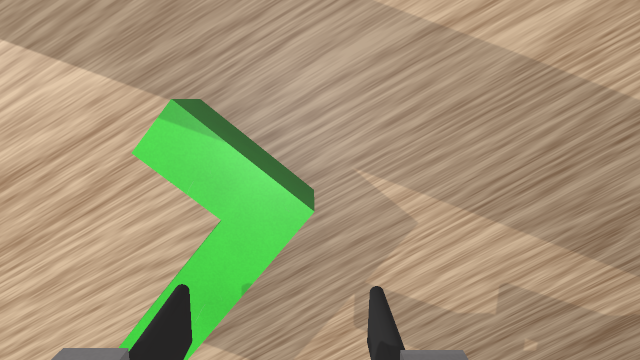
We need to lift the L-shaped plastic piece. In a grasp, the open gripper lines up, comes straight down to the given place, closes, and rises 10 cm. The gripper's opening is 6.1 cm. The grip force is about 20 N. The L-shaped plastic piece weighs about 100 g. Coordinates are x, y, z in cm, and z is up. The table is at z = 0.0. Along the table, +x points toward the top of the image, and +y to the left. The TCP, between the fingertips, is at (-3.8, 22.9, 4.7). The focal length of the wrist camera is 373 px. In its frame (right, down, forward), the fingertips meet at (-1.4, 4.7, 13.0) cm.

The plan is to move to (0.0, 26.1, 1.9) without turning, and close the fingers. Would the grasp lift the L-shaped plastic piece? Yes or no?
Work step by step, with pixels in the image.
Open fingertips: (127, 187) and (280, 190)
Their height above the table: 1.9 cm
Way in: a finger hits the L-shaped plastic piece at (282, 228).
Answer: No
